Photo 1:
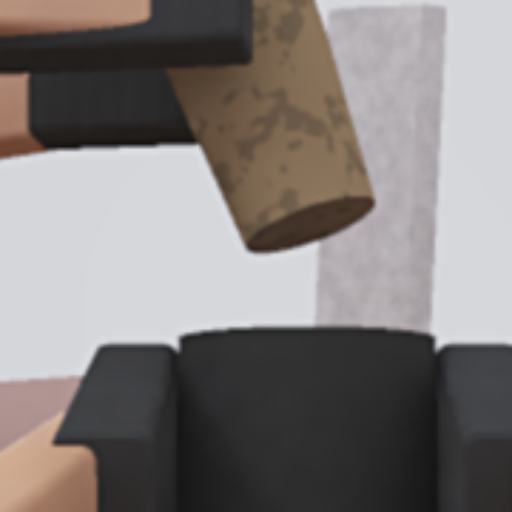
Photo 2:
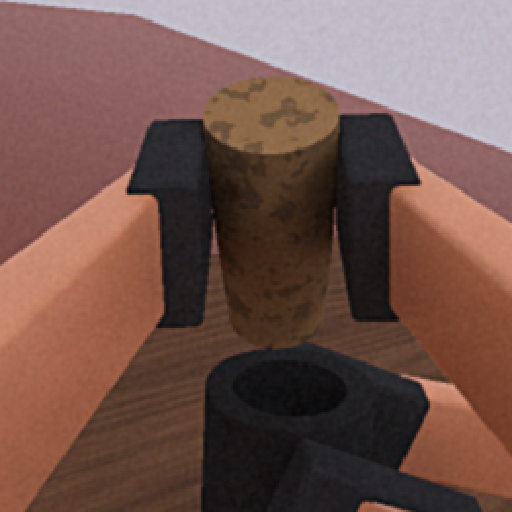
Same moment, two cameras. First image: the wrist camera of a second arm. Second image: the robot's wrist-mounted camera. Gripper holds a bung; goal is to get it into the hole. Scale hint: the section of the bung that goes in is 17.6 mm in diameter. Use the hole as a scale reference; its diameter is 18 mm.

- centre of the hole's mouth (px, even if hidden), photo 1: (307, 338)
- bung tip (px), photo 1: (310, 225)
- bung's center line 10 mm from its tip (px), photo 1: (279, 140)
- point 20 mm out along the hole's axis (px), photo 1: (307, 148)
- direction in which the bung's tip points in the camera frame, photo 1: [0.33, 0.92, -0.21]
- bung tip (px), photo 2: (277, 313)
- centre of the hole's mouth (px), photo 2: (290, 386)
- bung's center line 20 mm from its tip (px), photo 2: (274, 212)
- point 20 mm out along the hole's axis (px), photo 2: (296, 267)
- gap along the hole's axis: 12.3 mm
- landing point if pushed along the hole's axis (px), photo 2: (273, 385)
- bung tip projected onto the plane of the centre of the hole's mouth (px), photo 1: (310, 341)
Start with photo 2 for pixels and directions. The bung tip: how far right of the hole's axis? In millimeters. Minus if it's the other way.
-2.6
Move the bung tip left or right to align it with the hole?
right
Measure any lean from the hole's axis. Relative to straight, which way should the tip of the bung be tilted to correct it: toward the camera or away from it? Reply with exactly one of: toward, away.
toward
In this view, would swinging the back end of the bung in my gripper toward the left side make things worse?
Yes
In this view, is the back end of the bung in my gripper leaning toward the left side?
Yes
